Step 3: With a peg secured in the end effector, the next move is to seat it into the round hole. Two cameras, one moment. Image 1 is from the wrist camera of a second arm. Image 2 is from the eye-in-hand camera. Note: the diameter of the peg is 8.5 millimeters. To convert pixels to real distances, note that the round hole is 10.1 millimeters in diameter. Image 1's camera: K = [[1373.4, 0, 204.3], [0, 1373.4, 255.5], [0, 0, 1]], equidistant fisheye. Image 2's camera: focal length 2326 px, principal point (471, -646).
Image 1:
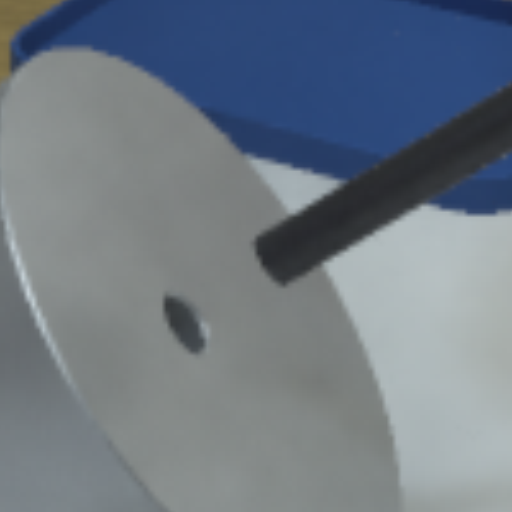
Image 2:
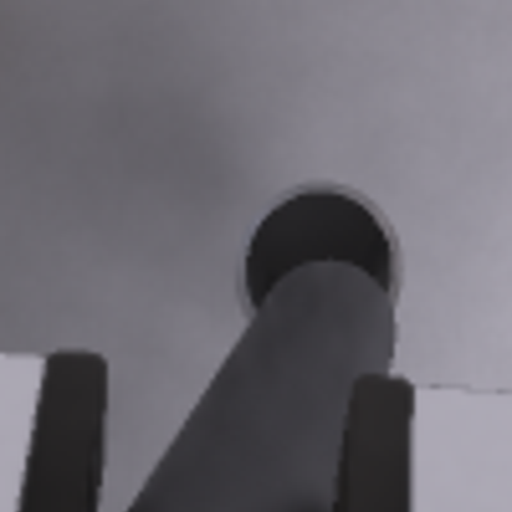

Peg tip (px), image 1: (268, 262)
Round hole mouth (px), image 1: (187, 322)
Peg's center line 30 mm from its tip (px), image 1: (440, 160)
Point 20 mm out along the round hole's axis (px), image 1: (290, 260)
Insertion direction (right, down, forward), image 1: [-0.77, 0.49, 0.41]
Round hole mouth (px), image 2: (319, 270)
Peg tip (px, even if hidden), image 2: (326, 332)
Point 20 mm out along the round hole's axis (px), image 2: (325, 317)
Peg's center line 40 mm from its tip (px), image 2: (265, 476)
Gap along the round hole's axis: 16.9 mm
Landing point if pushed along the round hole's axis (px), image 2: (321, 292)
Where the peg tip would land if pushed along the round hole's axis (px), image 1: (182, 315)
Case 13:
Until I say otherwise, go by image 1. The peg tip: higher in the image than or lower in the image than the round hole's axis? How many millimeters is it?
Higher, 1.4 mm
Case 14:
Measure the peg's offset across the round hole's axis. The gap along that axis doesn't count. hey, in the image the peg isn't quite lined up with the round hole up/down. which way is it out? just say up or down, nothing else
up
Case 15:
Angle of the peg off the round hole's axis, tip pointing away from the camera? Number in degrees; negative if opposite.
-5.2
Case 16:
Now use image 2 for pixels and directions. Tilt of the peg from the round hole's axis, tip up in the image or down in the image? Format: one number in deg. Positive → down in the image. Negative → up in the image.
0.3
